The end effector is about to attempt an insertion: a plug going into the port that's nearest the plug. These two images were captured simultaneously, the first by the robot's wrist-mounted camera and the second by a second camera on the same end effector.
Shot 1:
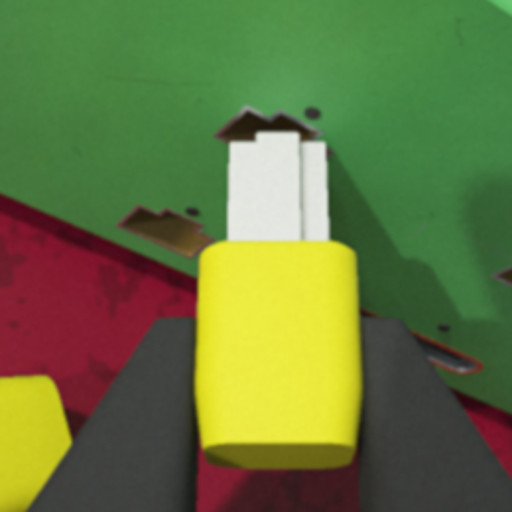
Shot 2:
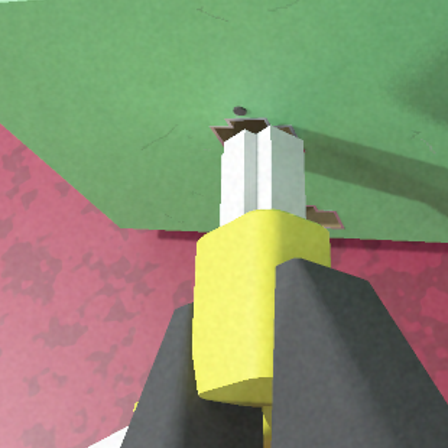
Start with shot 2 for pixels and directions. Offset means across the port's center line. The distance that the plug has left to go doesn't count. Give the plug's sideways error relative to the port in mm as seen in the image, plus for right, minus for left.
+0.8 mm

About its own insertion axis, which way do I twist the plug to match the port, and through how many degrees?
Clockwise, through 32.4 degrees.

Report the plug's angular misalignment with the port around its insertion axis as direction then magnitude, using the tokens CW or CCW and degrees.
CCW 32.4

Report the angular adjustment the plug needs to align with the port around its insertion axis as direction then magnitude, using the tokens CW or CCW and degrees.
CW 32.4

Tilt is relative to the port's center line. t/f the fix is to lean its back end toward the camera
false

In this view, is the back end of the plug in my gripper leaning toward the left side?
No

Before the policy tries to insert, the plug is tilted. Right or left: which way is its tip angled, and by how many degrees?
Left, 9.4 degrees

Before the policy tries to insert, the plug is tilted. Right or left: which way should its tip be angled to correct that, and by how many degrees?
Right, 9.4 degrees
